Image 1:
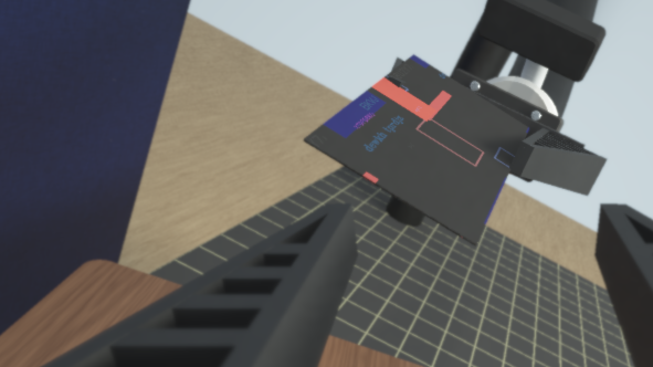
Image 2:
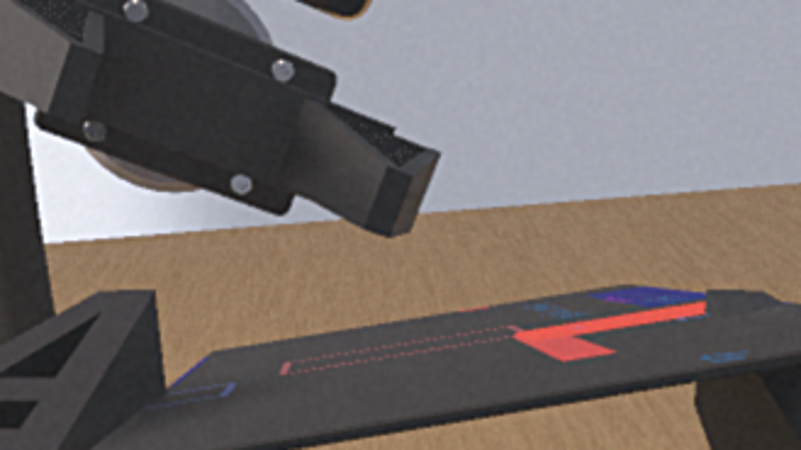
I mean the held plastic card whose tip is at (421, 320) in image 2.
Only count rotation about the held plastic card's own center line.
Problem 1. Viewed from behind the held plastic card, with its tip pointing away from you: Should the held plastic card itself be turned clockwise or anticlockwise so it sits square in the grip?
Clockwise
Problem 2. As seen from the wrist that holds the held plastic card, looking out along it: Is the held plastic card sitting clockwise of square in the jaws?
No
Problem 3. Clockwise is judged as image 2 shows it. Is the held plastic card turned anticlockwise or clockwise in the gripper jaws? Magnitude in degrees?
9° anticlockwise
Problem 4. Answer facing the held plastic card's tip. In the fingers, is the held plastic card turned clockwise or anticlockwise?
Clockwise
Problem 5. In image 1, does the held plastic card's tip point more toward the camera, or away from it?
Toward
